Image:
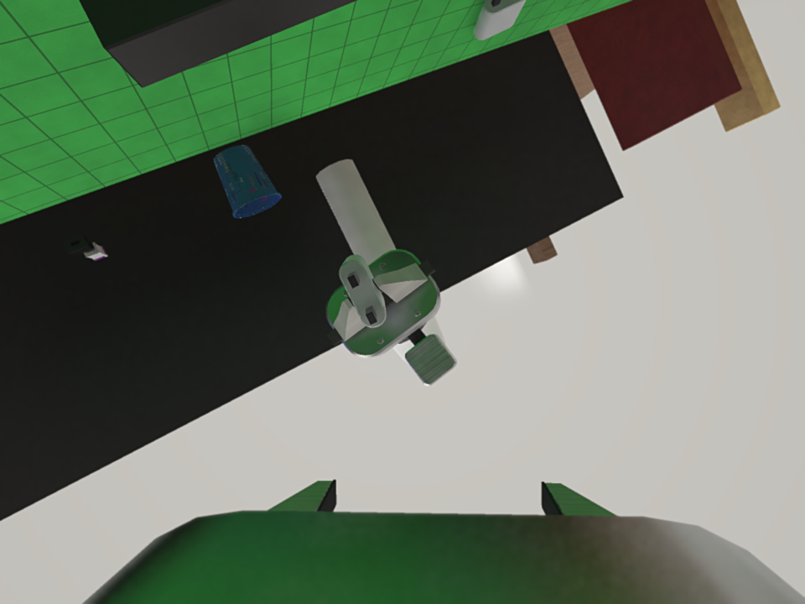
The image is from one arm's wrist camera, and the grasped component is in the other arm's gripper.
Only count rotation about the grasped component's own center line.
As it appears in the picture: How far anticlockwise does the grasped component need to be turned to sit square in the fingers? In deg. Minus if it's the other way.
11.2
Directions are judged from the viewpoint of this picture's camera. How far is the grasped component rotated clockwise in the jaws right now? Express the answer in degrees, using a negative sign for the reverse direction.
11.2
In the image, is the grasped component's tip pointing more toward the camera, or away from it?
Toward
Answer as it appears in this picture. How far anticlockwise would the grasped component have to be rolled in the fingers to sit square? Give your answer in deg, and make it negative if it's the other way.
11.2
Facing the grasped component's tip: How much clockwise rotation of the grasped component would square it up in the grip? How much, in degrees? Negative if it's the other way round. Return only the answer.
-11.2
